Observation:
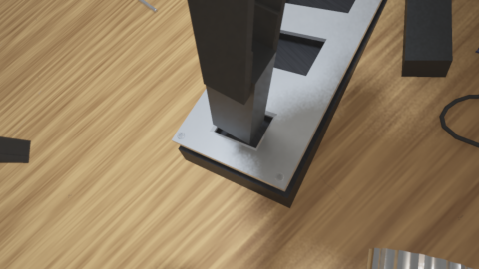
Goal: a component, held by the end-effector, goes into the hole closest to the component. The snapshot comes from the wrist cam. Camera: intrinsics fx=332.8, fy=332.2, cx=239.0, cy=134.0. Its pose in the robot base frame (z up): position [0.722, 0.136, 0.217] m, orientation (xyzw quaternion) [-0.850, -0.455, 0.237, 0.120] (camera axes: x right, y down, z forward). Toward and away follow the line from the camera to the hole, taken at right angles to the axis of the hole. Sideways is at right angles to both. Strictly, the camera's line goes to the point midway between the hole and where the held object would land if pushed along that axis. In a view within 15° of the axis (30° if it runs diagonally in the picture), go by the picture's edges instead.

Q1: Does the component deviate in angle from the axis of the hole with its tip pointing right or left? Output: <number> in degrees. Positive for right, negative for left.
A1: -10
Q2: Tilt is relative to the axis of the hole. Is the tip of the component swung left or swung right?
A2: It's swung left.
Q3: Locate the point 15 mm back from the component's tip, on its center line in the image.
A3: (238, 113)
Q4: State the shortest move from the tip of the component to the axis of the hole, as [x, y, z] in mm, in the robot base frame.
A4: [-4.2, 2.9, -0.4]
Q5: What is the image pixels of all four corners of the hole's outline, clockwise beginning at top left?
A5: (231, 101), (273, 115), (255, 147), (213, 130)
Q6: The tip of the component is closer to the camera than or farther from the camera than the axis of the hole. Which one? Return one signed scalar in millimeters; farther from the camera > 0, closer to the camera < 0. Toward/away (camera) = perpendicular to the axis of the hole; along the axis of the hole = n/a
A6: -4.5
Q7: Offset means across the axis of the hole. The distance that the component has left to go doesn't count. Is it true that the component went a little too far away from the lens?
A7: No
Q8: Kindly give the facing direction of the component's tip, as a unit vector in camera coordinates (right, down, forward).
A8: [0.00, 0.35, 0.94]
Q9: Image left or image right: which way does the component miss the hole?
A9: Image left
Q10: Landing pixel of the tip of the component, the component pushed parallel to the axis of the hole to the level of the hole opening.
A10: (242, 129)
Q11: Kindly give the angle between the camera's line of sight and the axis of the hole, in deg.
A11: 35
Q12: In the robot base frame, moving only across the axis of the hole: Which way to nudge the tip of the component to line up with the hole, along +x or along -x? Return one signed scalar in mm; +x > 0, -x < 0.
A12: -4.2
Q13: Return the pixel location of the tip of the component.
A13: (238, 122)
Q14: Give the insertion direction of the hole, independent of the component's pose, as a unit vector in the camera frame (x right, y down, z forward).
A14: [0.26, 0.49, 0.83]
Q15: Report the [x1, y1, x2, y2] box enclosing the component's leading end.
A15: [212, 101, 263, 144]
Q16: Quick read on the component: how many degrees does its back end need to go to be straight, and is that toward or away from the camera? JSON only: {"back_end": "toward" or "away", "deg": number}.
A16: {"back_end": "away", "deg": 15}
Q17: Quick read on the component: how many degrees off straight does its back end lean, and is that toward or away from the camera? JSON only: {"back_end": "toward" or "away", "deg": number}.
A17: {"back_end": "toward", "deg": 15}
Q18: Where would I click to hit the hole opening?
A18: (242, 123)
